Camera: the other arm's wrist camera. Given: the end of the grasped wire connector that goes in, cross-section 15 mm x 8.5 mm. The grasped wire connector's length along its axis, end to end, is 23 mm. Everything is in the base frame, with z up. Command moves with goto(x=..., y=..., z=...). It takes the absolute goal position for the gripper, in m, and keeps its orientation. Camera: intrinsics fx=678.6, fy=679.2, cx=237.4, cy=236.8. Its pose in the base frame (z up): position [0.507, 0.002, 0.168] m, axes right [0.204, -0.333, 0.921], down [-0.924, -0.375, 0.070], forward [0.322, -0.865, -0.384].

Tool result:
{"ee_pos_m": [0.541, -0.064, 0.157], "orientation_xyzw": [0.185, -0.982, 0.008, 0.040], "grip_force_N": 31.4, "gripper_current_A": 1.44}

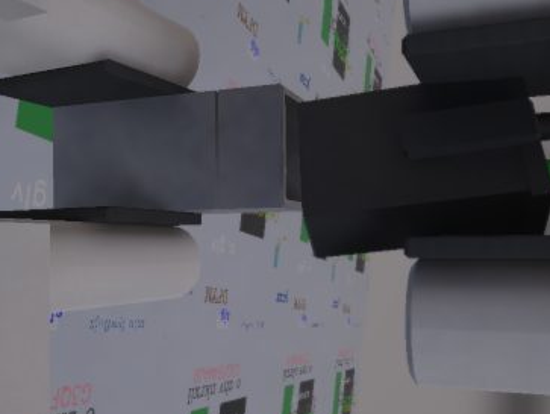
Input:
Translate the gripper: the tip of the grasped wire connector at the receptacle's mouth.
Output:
goto(x=0.558, y=-0.088, z=0.146)
